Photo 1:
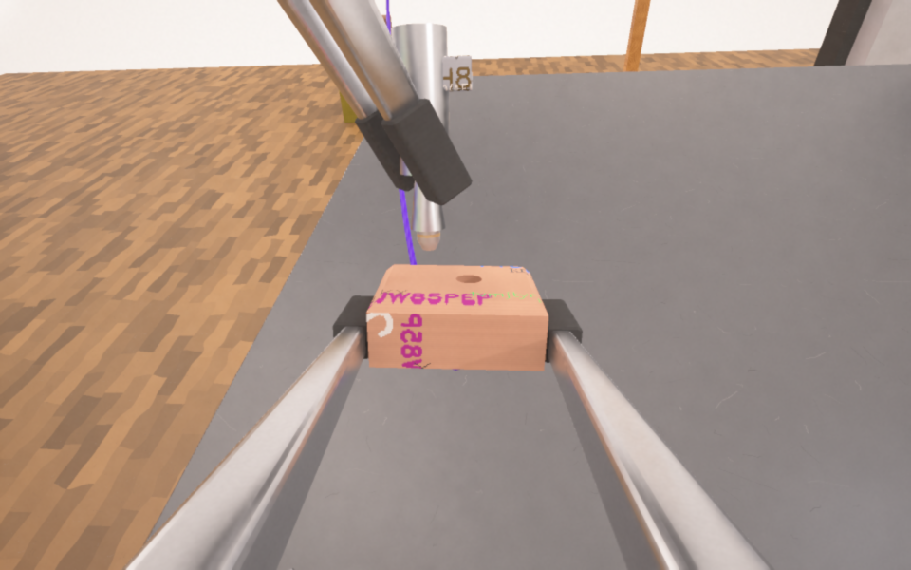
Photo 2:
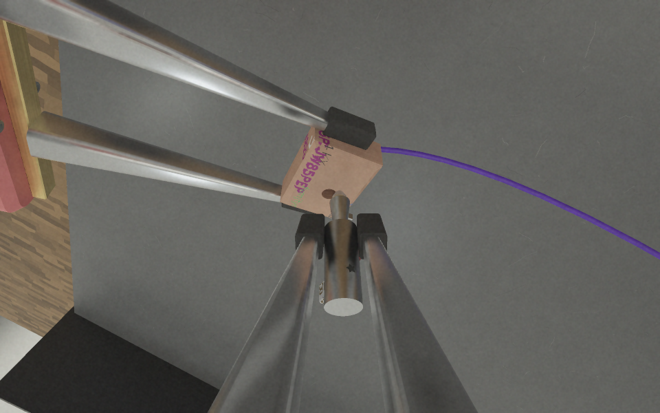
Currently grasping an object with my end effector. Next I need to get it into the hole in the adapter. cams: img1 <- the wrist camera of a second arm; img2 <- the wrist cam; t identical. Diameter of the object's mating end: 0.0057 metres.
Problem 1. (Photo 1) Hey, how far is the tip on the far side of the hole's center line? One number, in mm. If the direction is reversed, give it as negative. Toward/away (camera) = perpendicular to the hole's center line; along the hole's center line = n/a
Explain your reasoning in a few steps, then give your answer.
Photo 1: tip at (429,248), hole at (469,279)
Photo 2: tip at (339,193), hole at (329,194)
Let g be the gap along the axis, d the offset away from photo 1's camera, and s the offset to the right in photo 1
s ≈ -10.0 mm
In photo 1 it looks 7.1 mm out along the axis: 0.95 g + 0.32 d + 0.01 s = 7.1
In photo 2 it looks 4.1 mm across the axis (right is positive): 0.92 d - 0.39 s = 4.1
Solving: g = 7.5 mm, d = 0.2 mm
Answer: 0.2
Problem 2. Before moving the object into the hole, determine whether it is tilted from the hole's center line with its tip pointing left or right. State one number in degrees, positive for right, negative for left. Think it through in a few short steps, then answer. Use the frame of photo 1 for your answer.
Tip at (429,248)
30 mm back along its center line: (423,120)
If it were straight, that would be at (429,120)
The difference has a component of 5.6 px left
At about 4.42 px/mm, that's 5.6 / 4.42 = 1.3 mm
Its rear end leans asin(1.3 / 30) = 2° that way, so its tip points right
Answer: 2
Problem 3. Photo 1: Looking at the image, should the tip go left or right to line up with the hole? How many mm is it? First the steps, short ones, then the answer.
Tip at (429,248), hole at (469,279)
Gap along the axis ≈ 7.6 mm
Pushed straight in, it lands at (429,278)
Its miss has a component of 39.6 px left
Scale that way ≈ 3.98 px/mm
Offset = 39.6 / 3.98 = 9.9 mm
Answer: Right, 9.9 mm
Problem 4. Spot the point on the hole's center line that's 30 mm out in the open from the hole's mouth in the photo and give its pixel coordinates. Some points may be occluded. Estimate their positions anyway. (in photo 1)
(472,155)
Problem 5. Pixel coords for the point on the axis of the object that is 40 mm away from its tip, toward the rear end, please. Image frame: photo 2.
(342,282)
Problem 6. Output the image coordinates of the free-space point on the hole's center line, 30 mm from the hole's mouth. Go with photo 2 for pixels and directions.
(327,252)
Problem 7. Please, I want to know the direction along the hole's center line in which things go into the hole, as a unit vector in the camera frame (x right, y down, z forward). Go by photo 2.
[0.02, -0.75, 0.66]
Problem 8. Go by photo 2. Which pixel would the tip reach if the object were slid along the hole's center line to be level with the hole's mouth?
(339,179)
